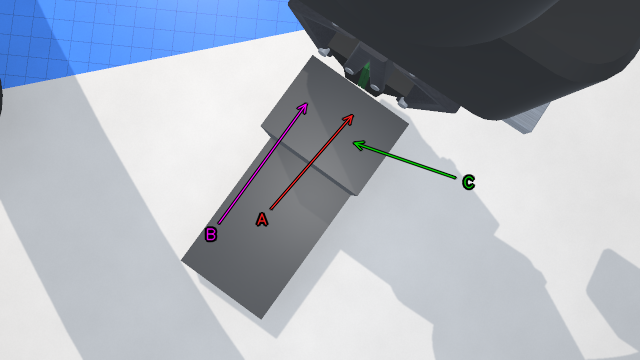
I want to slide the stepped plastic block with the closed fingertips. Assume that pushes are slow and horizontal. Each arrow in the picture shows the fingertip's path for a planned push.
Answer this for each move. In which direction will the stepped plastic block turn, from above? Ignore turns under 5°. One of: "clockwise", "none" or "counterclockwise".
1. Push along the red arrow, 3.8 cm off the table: none
